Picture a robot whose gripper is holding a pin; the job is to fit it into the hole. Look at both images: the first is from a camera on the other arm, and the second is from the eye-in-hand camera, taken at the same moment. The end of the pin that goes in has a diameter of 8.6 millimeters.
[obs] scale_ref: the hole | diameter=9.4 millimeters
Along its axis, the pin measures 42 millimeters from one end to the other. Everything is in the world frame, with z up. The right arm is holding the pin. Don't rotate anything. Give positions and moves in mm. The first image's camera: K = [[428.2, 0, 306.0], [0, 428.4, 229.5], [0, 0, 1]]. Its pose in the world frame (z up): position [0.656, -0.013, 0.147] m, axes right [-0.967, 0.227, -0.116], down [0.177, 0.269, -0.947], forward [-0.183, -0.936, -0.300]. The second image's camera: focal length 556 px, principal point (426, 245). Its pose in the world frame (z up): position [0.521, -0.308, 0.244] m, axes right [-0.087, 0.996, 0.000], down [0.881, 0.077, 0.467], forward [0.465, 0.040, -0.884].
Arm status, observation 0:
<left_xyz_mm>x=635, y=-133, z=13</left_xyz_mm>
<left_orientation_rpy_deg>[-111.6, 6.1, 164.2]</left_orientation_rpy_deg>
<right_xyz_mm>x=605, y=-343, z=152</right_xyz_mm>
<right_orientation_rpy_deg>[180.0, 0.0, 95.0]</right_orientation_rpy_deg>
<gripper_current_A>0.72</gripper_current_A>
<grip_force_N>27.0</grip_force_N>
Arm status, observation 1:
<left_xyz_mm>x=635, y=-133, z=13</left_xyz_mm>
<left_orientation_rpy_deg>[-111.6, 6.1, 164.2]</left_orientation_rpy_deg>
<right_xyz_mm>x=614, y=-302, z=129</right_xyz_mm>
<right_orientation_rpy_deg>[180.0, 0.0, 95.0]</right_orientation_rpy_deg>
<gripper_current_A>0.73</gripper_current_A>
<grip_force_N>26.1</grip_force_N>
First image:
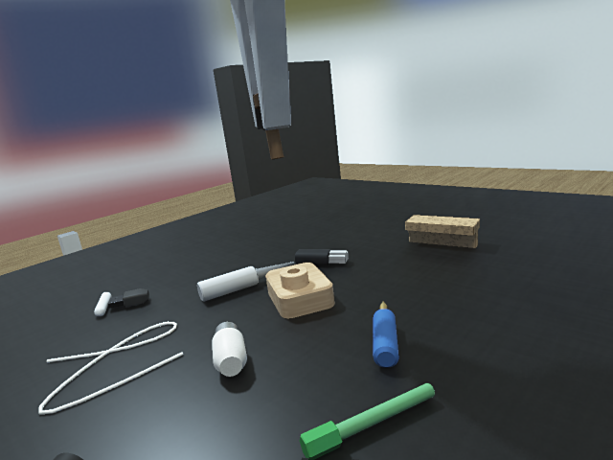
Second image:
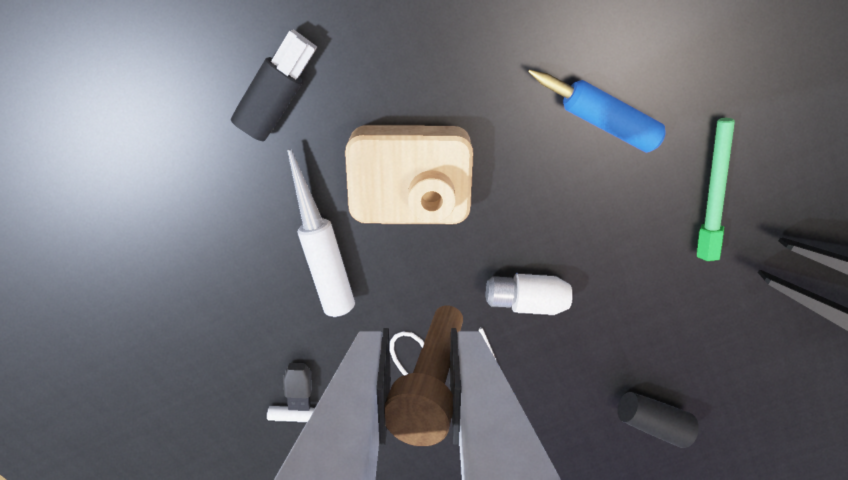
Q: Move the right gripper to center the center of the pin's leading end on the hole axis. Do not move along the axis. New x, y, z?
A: x=613, y=-306, z=129
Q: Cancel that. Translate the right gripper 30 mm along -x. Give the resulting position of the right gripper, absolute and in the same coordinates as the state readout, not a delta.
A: x=584, y=-302, z=129
